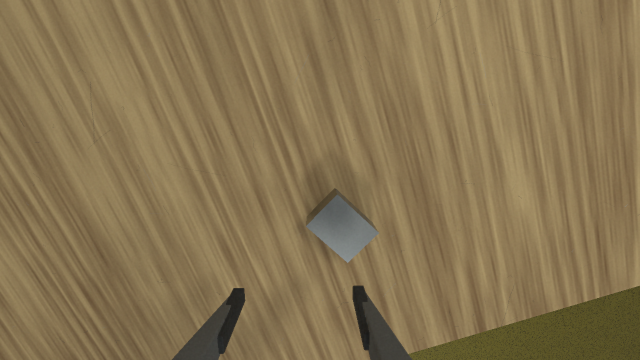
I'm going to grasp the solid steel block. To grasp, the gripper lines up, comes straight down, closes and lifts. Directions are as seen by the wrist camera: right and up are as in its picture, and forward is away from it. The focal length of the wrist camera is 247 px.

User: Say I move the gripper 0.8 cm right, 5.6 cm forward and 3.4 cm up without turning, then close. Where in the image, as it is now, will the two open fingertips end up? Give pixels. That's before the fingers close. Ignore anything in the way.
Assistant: (276, 218) and (352, 217)

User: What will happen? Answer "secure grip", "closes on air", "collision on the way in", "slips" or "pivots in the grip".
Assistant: collision on the way in

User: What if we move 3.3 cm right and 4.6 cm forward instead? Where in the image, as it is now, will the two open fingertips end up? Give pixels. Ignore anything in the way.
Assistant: (307, 265) and (388, 264)

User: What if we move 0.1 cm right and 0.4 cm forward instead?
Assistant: (248, 291) and (353, 289)

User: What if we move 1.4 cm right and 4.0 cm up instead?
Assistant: (269, 223) and (376, 221)

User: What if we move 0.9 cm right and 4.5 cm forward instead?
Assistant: (275, 266) and (356, 265)
